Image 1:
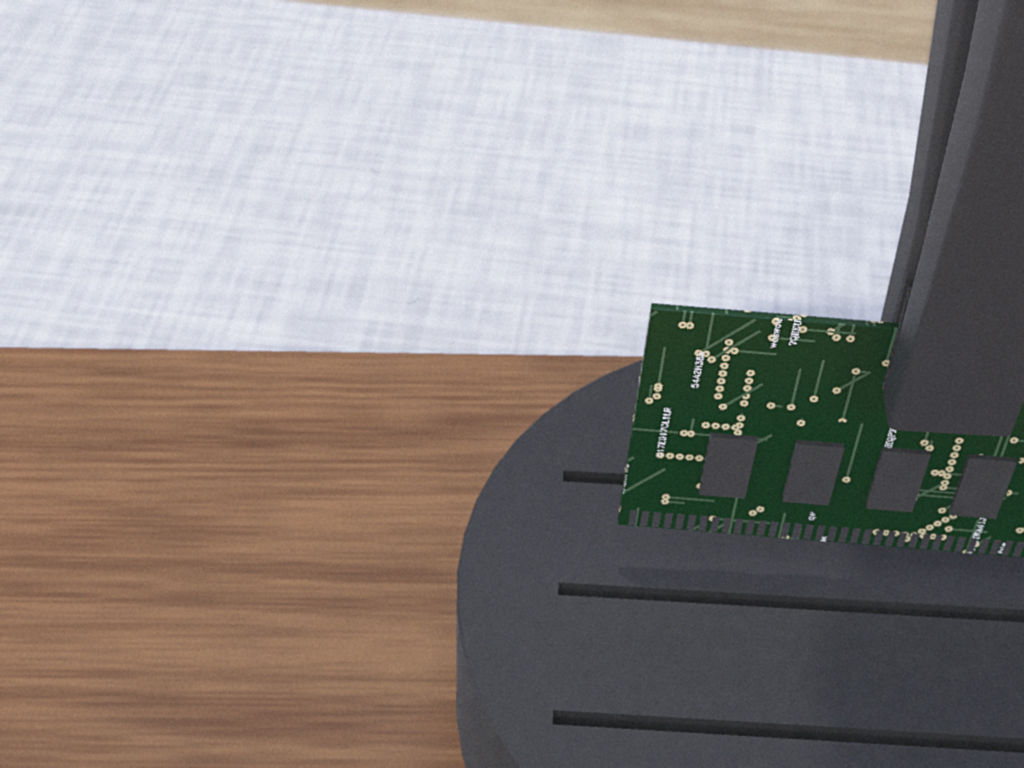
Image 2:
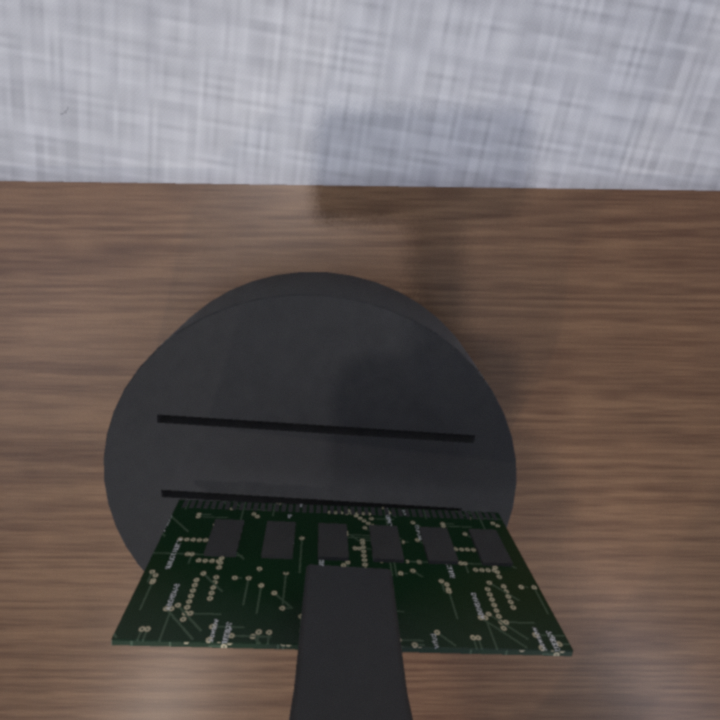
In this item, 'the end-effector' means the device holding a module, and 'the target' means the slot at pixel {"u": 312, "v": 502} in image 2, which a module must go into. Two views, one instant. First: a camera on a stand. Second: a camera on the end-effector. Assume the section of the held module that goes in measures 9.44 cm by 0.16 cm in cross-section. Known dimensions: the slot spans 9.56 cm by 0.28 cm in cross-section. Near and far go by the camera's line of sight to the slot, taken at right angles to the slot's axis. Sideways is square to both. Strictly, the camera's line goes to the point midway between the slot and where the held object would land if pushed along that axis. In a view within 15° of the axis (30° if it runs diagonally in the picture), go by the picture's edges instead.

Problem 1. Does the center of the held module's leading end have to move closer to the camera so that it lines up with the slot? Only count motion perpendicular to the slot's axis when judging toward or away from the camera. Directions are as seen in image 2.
no
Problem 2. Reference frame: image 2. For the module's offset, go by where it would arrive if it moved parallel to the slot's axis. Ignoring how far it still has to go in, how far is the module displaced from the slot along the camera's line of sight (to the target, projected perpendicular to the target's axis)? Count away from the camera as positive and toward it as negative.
-6.0 mm
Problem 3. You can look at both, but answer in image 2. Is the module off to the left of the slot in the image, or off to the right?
It's off to the right.
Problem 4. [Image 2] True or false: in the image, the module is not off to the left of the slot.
True
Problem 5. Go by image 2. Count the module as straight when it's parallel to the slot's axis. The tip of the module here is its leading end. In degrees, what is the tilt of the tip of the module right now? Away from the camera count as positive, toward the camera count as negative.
+3°
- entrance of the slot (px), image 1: (833, 604)
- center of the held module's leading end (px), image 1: (891, 544)
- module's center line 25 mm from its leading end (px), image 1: (925, 439)
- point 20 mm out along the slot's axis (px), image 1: (853, 530)
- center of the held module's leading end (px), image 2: (341, 508)
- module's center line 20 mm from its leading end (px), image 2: (343, 554)
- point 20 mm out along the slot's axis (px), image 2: (307, 547)
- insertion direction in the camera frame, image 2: [0.00, -0.33, 0.94]
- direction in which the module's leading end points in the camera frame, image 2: [-0.04, -0.28, 0.96]
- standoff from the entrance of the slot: 9.8 mm
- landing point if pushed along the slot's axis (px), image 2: (341, 488)
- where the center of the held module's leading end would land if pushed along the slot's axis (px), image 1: (881, 580)
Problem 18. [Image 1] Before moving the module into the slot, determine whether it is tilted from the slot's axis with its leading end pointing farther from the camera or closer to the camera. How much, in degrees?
closer, 3°
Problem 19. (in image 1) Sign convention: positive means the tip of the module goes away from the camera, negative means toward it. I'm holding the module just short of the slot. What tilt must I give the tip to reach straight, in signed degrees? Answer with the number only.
3
